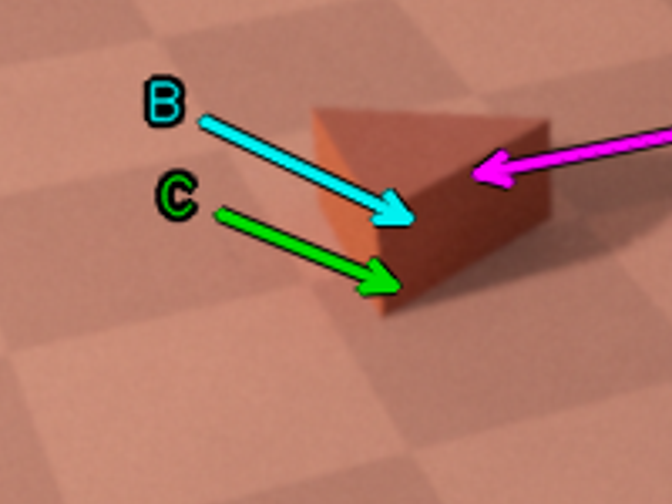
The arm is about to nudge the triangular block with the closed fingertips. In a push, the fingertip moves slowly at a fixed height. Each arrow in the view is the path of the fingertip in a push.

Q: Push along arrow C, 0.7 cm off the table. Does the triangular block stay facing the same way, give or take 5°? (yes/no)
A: no
